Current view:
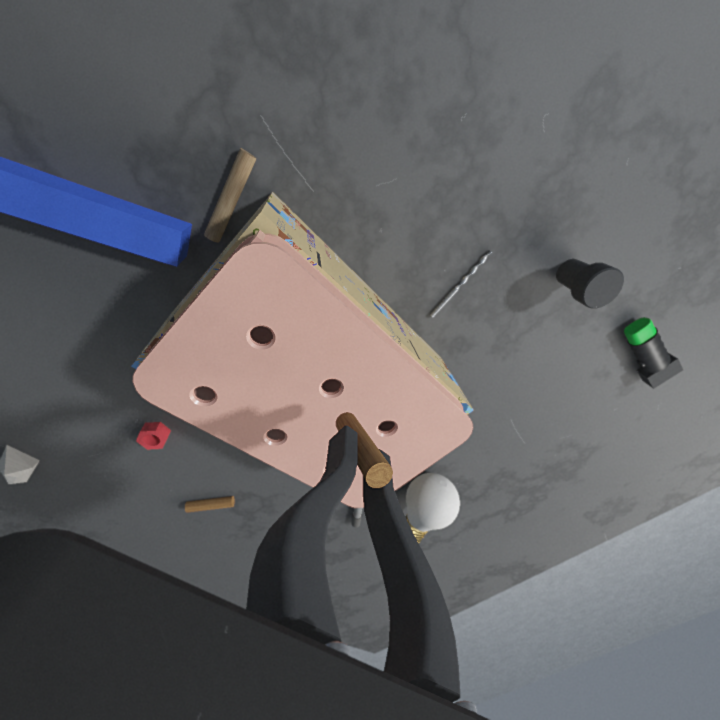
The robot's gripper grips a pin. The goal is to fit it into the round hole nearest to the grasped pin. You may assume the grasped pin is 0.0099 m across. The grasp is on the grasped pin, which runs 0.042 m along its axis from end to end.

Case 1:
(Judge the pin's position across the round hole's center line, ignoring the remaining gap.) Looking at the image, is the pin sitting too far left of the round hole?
No

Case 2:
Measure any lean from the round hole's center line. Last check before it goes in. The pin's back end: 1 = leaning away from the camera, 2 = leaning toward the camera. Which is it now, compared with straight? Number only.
2

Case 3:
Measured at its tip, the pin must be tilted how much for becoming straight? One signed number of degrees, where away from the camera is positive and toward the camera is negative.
-15°

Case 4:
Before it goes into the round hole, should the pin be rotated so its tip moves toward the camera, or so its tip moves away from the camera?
It should be rotated so its tip moves toward the camera.

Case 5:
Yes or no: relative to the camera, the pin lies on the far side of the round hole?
Yes

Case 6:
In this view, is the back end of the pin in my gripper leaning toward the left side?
No

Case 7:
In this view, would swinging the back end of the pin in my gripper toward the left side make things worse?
No
